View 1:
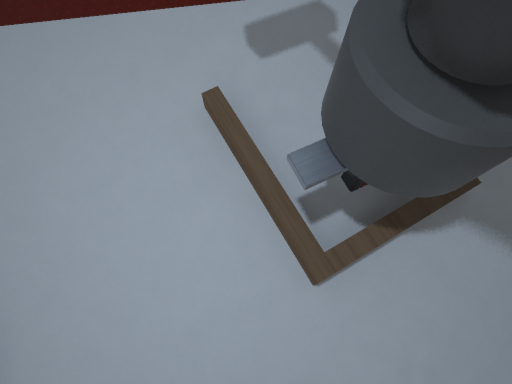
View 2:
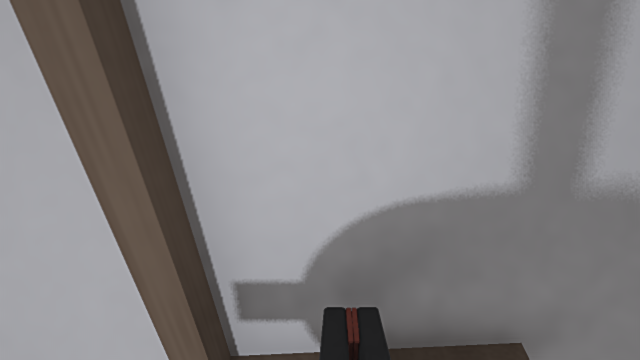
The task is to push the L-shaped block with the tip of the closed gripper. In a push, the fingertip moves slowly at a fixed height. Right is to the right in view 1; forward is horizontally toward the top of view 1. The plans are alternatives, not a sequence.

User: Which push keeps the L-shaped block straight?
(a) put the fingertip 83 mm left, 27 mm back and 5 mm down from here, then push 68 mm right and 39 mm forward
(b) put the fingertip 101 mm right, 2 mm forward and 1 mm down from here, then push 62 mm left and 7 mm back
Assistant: (b)

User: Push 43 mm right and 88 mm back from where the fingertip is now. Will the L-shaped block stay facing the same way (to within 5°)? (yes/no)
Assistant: no
